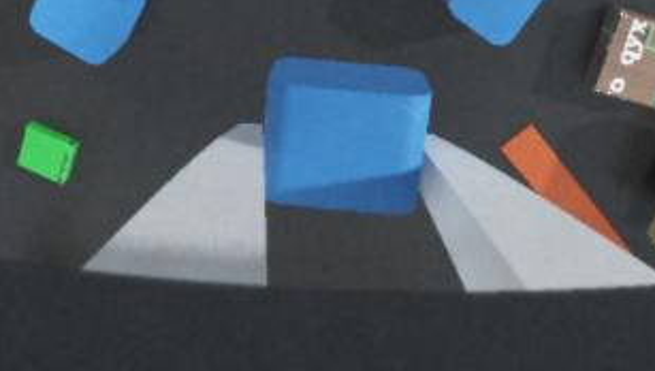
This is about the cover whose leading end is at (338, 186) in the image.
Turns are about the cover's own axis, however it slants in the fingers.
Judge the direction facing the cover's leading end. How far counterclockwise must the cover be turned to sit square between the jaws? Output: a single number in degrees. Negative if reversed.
-7
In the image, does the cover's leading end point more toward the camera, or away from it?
Away
